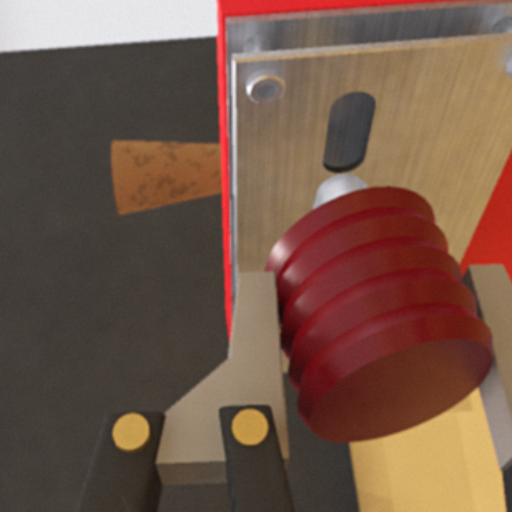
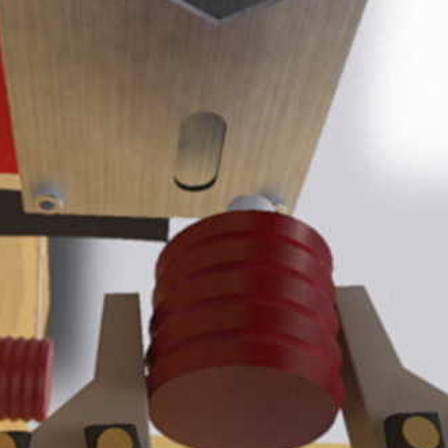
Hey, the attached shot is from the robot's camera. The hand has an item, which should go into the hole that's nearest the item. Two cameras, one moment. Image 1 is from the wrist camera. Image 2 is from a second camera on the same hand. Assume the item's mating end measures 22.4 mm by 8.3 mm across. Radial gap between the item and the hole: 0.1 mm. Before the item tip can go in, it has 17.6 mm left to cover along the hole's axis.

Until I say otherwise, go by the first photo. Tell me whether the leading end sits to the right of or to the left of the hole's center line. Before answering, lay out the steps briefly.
Leading end at (332, 212), hole at (348, 135)
Gap along the axis ≈ 17.6 mm
Pushed straight in, it lands at (313, 137)
Its miss has a component of 34.3 px to the left
Scale that way ≈ 5.32 px/mm
Offset = 34.3 / 5.32 = 6.4 mm
=> Left

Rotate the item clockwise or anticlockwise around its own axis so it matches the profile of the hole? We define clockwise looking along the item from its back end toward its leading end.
Anticlockwise

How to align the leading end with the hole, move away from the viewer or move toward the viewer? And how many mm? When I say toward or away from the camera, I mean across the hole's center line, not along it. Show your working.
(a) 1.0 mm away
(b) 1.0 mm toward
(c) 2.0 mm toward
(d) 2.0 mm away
The first photo: leading end at (332, 212), hole at (348, 135)
The second photo: leading end at (241, 230), hole at (199, 154)
Let g be the gap along the axis, d the offset away from the first photo's camera, and s the offset to the right in the first photo
s ≈ -6.4 mm
In the first photo it looks 11.9 mm out along the axis: 0.76 g + 0.65 d + 0.02 s = 11.9
In the second photo it looks 13.7 mm out along the axis: 0.74 g - 0.67 d + 0.09 s = 13.7
Solving: g = 17.5 mm, d = -2.0 mm
=> d

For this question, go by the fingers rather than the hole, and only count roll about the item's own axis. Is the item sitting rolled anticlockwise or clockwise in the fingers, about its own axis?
Clockwise

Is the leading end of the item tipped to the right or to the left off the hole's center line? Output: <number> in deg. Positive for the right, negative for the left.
-5

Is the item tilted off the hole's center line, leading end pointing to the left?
Yes
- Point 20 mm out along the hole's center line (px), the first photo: (373, 219)
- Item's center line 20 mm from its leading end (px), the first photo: (368, 312)
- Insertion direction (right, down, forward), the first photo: [-0.13, -0.77, 0.63]
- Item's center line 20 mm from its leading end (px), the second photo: (239, 332)
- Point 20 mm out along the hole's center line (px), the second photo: (203, 239)
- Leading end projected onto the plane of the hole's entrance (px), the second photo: (234, 156)

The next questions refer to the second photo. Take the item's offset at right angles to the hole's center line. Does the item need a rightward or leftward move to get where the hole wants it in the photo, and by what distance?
Leftward, 6.6 mm
